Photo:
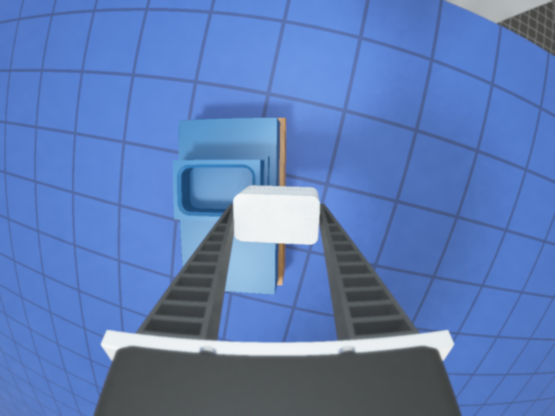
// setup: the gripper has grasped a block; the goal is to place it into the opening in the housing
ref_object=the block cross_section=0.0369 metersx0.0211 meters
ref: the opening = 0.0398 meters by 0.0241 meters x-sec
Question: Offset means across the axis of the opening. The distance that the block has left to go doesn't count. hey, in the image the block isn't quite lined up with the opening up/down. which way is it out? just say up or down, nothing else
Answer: down
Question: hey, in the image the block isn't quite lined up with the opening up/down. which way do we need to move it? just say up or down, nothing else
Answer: up
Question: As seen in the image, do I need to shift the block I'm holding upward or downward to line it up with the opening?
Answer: upward
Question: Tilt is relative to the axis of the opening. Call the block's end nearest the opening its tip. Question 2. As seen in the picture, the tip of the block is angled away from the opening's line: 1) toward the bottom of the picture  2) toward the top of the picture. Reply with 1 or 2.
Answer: 2
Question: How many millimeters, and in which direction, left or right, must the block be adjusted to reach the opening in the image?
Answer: 35.1 mm, left
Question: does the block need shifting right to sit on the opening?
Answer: no
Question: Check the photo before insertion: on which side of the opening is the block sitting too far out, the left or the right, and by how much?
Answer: The right, 35.1 mm
